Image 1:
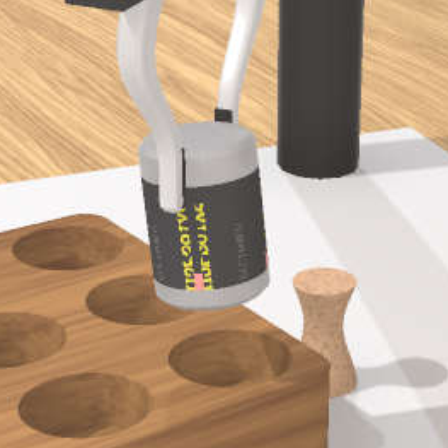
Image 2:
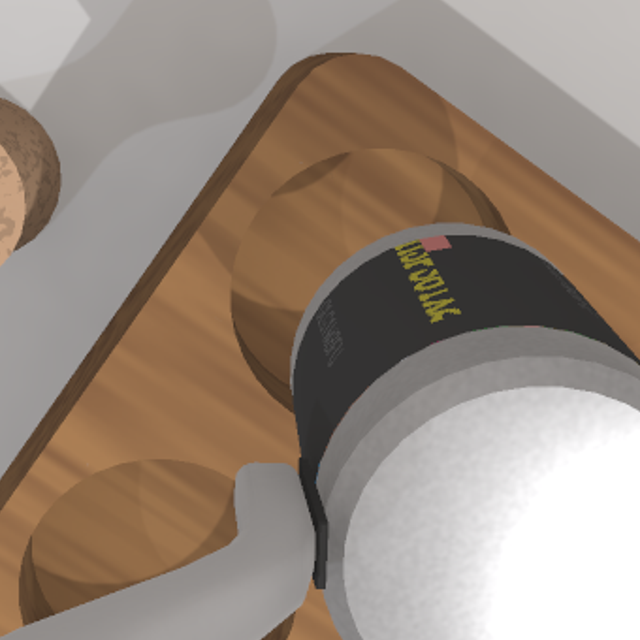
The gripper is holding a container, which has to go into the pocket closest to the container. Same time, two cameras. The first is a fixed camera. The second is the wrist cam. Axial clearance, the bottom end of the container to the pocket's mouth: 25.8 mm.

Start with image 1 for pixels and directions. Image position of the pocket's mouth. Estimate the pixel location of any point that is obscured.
(230, 357)
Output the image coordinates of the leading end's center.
(213, 290)
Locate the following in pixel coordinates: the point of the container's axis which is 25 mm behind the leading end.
(205, 218)
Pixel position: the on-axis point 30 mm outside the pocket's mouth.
(230, 275)
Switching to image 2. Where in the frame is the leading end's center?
(438, 365)
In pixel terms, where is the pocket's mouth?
(376, 295)
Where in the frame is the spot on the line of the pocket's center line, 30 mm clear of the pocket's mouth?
(411, 338)
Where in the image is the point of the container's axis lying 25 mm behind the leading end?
(475, 443)
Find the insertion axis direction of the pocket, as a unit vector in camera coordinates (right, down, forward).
[-0.02, -0.22, 0.98]
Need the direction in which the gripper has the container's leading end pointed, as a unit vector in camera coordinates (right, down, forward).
[0.01, -0.33, 0.94]
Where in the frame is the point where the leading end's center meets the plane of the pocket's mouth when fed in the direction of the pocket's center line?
(404, 324)
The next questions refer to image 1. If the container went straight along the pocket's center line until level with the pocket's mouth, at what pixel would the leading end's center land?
(214, 361)
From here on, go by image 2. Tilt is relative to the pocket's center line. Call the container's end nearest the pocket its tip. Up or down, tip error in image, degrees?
Up 7°
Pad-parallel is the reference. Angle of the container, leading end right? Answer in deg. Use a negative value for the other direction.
1
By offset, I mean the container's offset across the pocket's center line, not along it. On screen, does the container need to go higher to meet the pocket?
Yes
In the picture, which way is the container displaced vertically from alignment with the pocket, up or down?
Down
